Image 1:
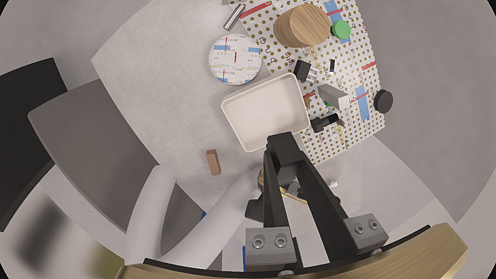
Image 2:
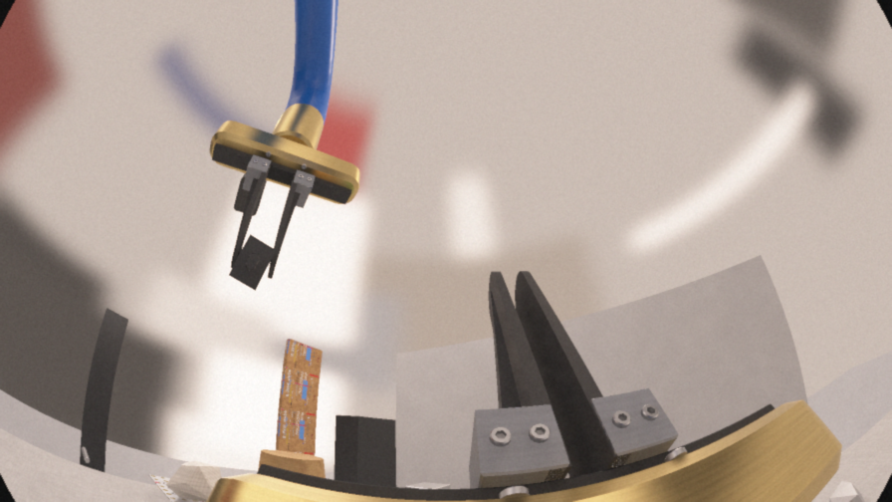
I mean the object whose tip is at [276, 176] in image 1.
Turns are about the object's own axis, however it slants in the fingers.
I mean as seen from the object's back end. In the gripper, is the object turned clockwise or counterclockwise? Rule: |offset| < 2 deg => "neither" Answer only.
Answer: Counterclockwise
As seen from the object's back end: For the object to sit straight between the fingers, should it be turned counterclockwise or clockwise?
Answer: Clockwise
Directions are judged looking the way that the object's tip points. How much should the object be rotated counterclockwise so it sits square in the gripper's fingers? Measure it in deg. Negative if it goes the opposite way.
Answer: -15
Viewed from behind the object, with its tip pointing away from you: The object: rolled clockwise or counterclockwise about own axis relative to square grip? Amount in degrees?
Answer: Counterclockwise, 15 deg
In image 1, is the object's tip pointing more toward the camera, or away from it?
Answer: Away
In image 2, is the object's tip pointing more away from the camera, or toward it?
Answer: Toward
